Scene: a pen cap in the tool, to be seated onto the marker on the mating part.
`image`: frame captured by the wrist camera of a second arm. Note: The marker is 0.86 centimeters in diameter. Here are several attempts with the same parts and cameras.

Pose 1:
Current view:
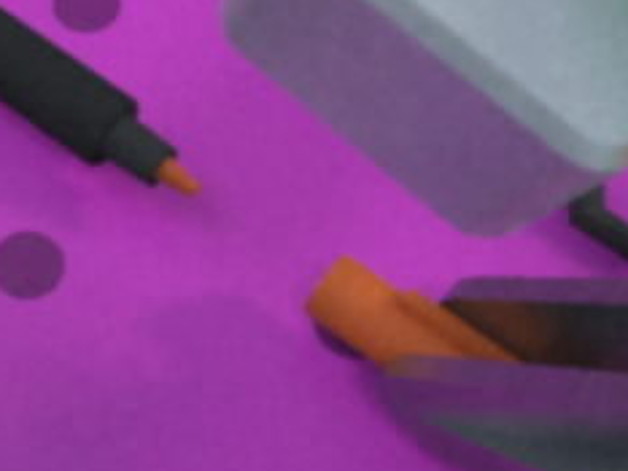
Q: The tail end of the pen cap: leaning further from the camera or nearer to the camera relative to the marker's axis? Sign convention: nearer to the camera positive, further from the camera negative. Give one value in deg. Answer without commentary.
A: 0
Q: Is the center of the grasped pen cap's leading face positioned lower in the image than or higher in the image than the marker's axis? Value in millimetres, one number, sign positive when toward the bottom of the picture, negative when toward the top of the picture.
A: 0.0
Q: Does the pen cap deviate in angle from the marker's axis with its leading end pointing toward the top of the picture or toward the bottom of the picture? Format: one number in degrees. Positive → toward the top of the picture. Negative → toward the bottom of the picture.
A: 0
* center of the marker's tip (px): (196, 191)

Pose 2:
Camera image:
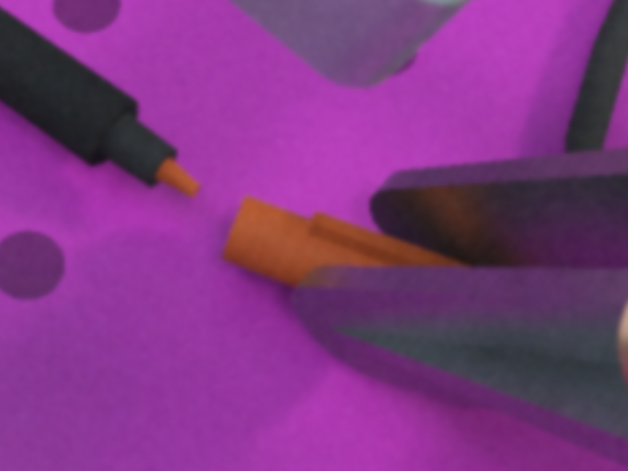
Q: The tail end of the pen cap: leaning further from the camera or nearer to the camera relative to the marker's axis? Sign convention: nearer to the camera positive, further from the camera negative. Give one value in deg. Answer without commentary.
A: -10
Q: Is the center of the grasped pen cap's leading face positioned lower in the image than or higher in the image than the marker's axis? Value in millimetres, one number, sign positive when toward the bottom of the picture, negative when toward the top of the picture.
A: +1.2
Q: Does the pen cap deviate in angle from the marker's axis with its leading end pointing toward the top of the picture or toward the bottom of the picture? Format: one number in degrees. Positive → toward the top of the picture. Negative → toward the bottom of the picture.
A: -15
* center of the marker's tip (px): (196, 191)

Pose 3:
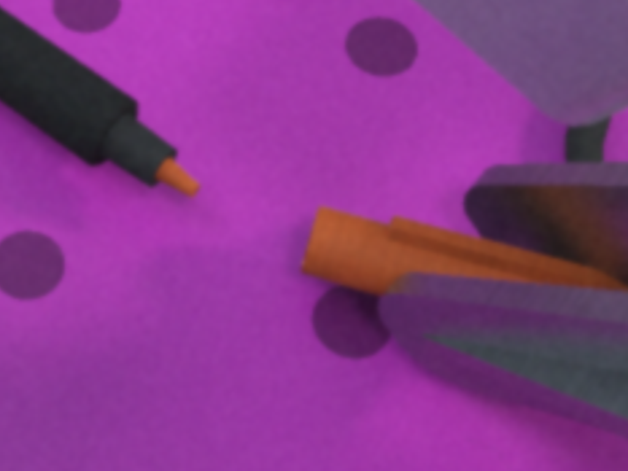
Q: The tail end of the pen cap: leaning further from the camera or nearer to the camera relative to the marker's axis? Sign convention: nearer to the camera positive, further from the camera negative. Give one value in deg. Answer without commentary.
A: -10
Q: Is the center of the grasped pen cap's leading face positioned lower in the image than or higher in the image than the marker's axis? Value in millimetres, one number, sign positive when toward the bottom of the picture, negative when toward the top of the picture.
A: -4.2
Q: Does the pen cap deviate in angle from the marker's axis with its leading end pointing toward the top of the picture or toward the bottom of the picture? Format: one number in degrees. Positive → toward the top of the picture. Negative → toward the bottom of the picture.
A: -20
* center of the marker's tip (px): (196, 191)

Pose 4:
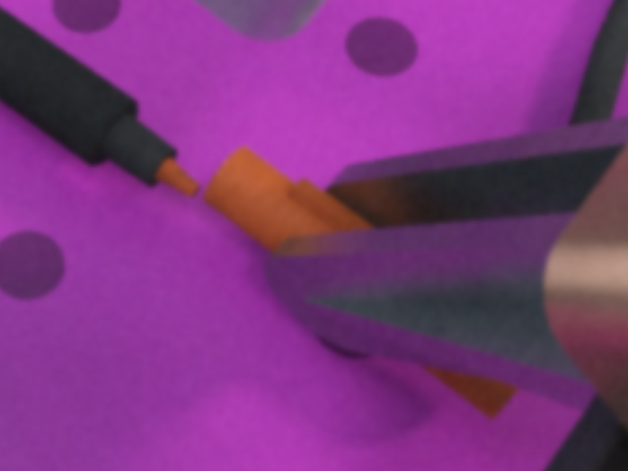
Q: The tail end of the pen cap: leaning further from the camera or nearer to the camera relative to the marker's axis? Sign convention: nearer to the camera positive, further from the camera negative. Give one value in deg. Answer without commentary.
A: -2
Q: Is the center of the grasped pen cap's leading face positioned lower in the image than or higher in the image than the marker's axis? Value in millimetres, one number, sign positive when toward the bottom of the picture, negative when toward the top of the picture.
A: -5.0
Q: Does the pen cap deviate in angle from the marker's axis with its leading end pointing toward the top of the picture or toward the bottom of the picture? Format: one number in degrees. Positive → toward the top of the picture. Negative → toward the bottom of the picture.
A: +2
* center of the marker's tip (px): (196, 191)

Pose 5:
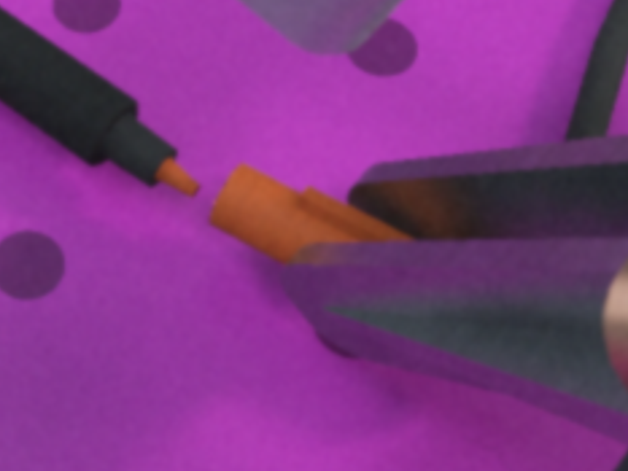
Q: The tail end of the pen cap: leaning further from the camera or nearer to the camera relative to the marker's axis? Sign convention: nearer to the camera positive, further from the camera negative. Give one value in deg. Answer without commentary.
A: -3
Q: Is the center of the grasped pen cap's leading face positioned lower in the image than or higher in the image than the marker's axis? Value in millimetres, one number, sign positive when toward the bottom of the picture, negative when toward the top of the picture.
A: -2.5
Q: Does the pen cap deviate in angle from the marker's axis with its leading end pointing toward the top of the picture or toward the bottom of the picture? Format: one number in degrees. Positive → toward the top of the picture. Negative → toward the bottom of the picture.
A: -7
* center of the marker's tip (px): (196, 191)
